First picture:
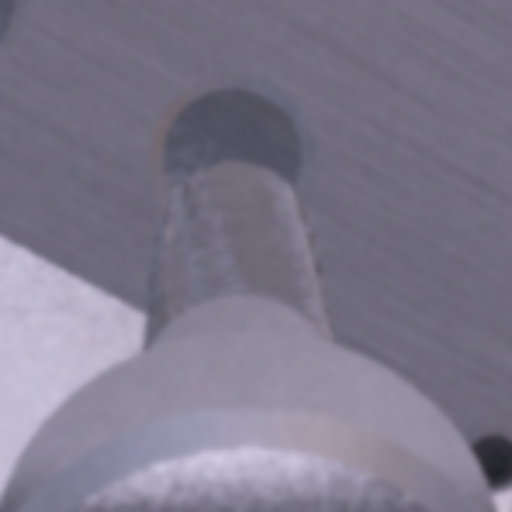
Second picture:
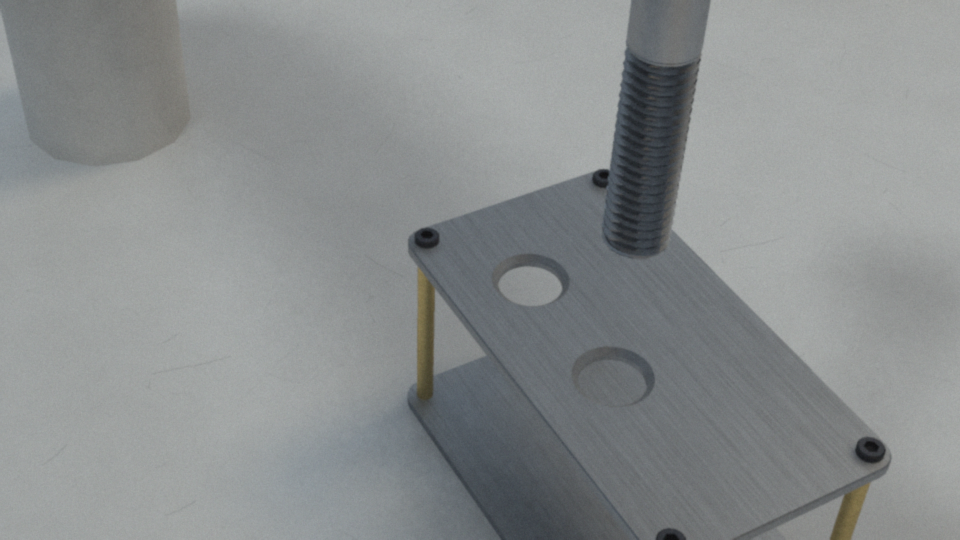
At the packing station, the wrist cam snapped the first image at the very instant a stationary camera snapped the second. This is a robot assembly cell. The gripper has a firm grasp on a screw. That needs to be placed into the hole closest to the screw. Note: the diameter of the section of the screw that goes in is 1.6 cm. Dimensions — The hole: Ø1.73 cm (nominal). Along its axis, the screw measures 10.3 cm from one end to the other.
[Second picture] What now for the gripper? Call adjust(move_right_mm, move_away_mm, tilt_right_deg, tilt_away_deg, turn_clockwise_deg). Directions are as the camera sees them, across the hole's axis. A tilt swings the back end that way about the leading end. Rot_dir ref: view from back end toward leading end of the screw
adjust(-0.5, -0.8, 0, 0, 0)
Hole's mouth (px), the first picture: (232, 160)
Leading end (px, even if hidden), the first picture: (235, 236)
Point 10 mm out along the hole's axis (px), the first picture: (232, 177)
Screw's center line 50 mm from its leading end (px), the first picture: (239, 385)
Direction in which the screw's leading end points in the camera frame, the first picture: [0.00, -0.39, 0.92]
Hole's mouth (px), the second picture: (613, 376)
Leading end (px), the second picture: (635, 238)
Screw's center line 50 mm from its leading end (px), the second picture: (662, 53)
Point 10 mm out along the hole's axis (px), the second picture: (617, 347)
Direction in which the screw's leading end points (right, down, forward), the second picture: [-0.04, 0.74, 0.67]
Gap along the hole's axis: 44.6 mm
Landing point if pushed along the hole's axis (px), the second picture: (615, 374)
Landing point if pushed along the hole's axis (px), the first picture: (233, 153)
